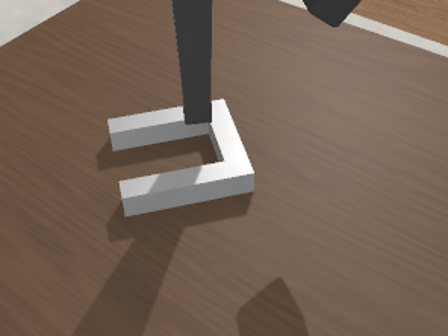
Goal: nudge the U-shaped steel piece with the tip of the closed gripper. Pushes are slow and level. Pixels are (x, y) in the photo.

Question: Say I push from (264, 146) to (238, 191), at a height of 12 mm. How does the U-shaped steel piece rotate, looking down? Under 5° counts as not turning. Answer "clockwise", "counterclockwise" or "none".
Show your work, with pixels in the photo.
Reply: In the photo, it goes mostly down.
The center of mass is at (188, 151).
The push's line passes right of the center of mass.
Pushing down, right of the center of mass, turns it clockwise.
Answer: clockwise
